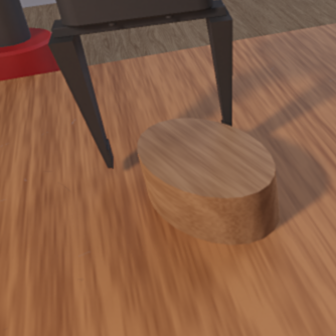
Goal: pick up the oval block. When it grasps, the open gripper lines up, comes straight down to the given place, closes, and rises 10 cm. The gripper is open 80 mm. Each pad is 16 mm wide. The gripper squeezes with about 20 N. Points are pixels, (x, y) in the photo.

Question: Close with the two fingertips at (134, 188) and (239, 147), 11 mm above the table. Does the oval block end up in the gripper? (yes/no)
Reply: yes
